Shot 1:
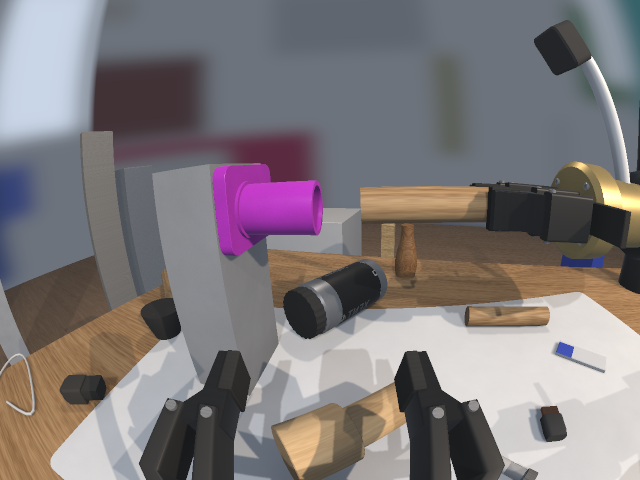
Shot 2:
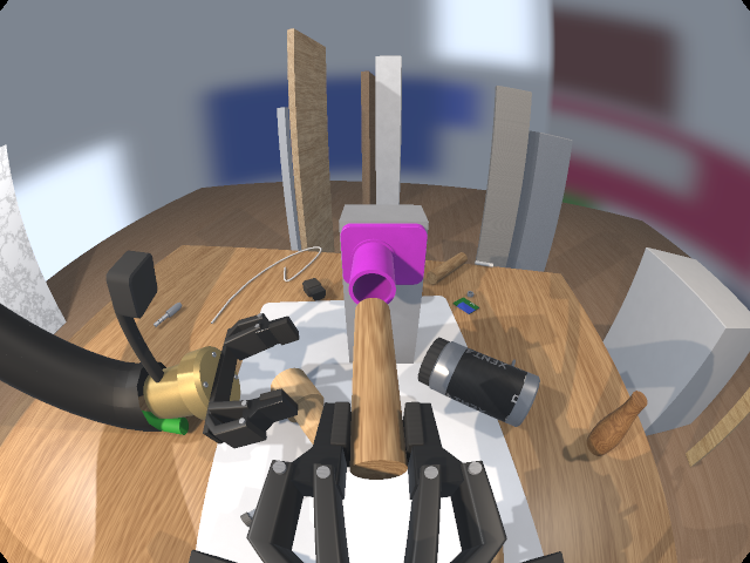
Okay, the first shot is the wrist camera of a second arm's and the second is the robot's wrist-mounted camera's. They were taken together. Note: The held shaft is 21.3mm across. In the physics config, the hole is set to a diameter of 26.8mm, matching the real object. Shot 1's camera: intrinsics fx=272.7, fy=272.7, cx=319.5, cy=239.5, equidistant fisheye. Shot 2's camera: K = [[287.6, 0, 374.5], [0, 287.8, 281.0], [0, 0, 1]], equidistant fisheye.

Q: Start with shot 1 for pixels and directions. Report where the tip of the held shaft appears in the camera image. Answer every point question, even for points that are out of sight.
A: (360, 205)
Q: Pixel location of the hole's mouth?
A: (317, 207)
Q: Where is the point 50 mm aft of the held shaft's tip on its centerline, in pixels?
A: (444, 204)
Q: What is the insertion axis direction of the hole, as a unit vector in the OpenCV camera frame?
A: [-0.98, -0.01, 0.19]
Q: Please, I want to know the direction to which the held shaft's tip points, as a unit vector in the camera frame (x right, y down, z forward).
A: [-0.99, 0.02, 0.16]
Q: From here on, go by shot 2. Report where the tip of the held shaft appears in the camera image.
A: (372, 312)
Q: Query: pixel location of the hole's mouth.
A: (372, 290)
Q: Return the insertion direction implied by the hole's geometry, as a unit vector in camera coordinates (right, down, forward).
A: [0.01, -0.53, 0.85]
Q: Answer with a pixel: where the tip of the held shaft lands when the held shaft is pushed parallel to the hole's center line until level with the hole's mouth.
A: (373, 289)
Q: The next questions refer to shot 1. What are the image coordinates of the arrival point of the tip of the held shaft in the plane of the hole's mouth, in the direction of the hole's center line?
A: (317, 206)
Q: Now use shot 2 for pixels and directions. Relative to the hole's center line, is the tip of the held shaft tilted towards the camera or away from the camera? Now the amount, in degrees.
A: Away, 1.2°
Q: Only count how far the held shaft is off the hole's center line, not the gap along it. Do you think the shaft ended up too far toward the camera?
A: Yes
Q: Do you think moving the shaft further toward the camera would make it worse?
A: Yes
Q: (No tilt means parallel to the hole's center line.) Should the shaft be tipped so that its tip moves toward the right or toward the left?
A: Its tip should move toward the right.
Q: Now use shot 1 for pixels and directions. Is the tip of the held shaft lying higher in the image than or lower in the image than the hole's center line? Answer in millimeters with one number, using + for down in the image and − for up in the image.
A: -1
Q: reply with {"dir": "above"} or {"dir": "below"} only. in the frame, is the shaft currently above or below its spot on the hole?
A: {"dir": "above"}
